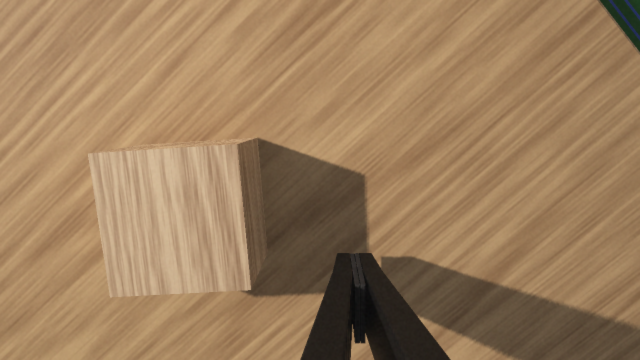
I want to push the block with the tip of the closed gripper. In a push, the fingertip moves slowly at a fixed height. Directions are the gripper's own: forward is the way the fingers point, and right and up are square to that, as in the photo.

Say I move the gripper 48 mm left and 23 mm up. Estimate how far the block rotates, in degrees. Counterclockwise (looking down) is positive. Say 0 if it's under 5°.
0

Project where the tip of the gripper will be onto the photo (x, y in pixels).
(233, 223)
